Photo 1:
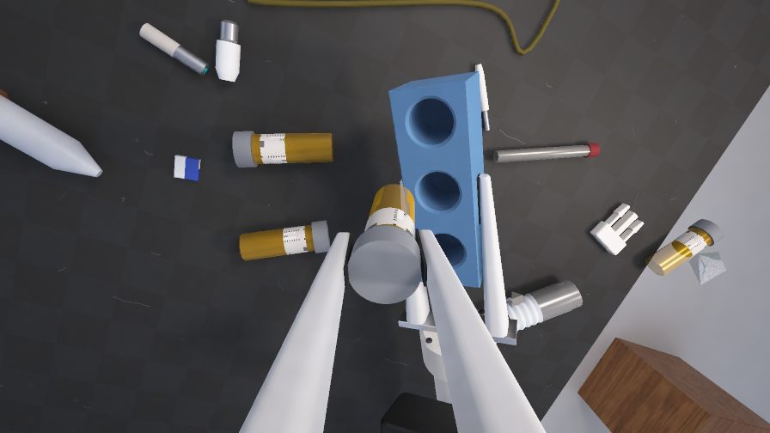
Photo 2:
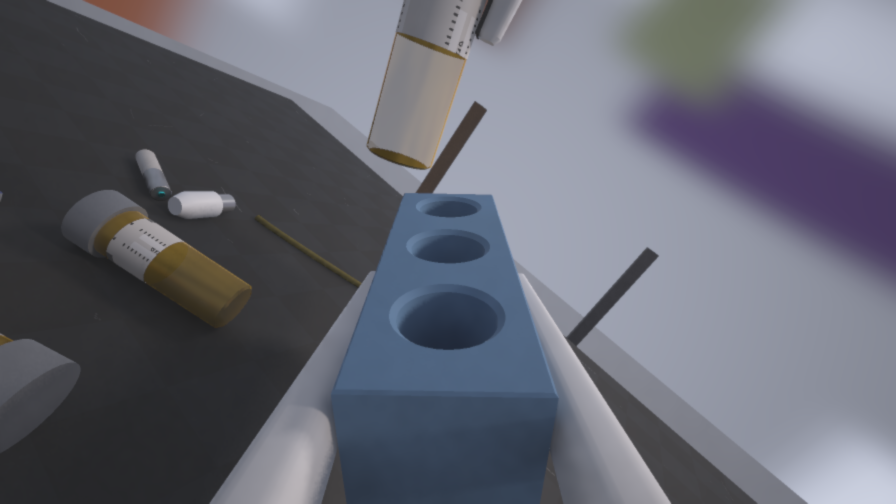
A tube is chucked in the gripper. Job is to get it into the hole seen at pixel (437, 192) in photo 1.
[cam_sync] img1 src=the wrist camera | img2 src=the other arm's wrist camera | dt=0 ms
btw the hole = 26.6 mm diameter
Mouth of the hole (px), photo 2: (448, 244)
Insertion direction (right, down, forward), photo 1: [0.37, -0.45, 0.81]
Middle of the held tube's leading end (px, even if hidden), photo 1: (394, 202)
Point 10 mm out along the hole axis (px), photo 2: (448, 218)
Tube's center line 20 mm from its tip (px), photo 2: (416, 99)
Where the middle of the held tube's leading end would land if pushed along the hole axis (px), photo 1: (410, 183)
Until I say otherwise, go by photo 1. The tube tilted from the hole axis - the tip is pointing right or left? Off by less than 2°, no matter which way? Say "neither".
Left
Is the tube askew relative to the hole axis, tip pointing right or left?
Left
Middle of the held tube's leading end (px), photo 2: (398, 158)
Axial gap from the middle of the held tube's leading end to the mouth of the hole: 29 mm
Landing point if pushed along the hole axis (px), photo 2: (401, 236)
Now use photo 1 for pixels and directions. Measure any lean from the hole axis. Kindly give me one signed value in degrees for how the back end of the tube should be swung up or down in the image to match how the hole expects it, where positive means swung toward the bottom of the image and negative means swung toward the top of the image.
+6°
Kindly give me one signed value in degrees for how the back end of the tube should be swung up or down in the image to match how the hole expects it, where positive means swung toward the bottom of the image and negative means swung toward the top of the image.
+6°
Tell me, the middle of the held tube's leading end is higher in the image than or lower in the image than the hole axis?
Higher
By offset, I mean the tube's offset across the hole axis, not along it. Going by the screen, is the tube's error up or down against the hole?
The error is up on the screen.
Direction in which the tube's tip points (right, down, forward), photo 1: [0.08, -0.39, 0.92]
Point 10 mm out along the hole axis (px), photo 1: (433, 199)
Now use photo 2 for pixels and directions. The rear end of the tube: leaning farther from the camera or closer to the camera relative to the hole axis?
Farther
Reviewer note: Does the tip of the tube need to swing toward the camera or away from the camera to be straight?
The tip needs to swing 2° away from the camera.
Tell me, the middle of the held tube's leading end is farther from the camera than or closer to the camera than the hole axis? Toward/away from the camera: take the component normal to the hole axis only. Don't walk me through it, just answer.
Farther
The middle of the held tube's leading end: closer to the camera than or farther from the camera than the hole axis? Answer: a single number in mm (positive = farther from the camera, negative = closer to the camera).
8
